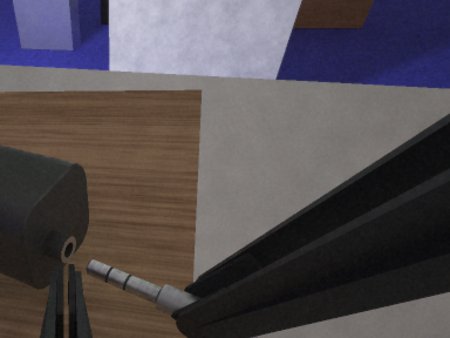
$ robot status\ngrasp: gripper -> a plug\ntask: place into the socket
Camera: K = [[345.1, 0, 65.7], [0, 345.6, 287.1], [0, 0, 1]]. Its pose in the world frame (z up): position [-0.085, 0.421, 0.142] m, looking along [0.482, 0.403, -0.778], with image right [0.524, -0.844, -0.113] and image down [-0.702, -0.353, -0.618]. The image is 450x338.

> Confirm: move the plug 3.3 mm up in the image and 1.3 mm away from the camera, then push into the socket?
Not yet. Swing the plug's rear end 2° up in the image, pivoting on its tip. Then make that move, and slide it straight in.
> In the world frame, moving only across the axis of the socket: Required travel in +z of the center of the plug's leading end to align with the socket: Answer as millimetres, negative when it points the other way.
1.0
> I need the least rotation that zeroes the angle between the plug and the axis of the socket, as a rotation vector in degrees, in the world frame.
[-1, 0, 2]
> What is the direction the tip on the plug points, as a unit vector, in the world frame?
[0.04, 1.00, 0.01]
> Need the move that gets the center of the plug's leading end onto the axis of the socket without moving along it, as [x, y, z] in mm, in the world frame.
[3.4, 0.0, 1.0]
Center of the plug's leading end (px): [88, 266]
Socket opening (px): [68, 249]
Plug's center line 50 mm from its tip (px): [217, 320]
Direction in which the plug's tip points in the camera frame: [-0.83, -0.38, 0.41]
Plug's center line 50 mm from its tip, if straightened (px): [220, 315]
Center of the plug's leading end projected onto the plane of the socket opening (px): [64, 257]
